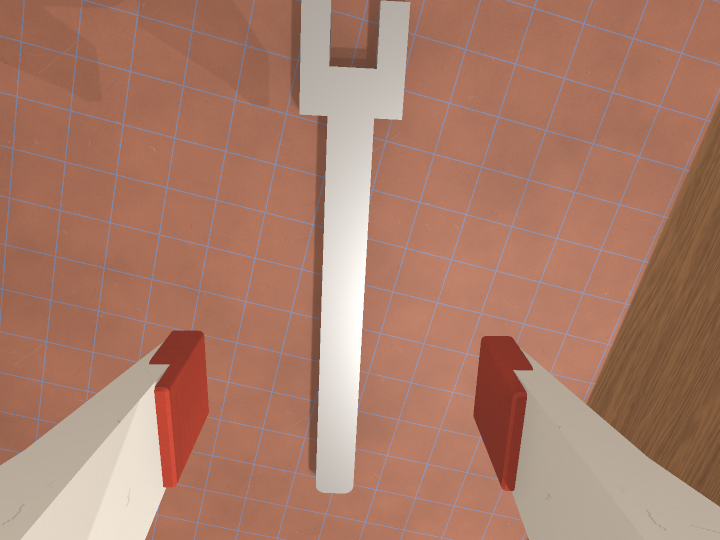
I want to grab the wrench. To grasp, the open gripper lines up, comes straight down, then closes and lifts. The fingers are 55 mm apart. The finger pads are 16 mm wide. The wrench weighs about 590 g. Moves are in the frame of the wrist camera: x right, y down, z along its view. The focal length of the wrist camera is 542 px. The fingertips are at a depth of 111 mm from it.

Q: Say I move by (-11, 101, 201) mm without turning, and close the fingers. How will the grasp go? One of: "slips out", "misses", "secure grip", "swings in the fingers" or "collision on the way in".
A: swings in the fingers

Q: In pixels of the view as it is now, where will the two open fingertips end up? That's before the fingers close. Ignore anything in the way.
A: (286, 481) and (382, 482)
